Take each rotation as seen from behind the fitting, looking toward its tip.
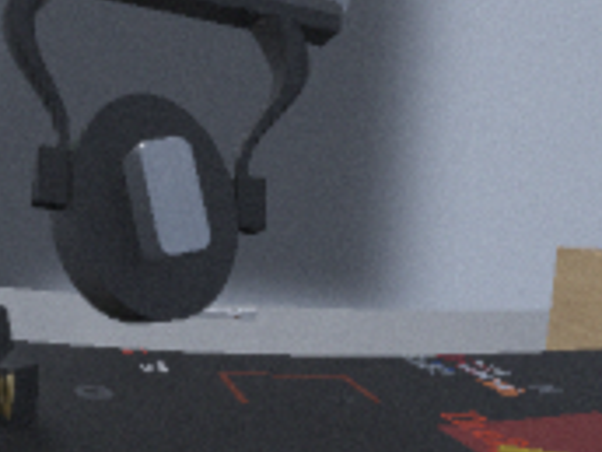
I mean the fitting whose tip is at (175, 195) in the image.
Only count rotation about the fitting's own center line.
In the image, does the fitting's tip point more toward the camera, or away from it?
toward

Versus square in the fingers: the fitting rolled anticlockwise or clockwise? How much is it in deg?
17° clockwise
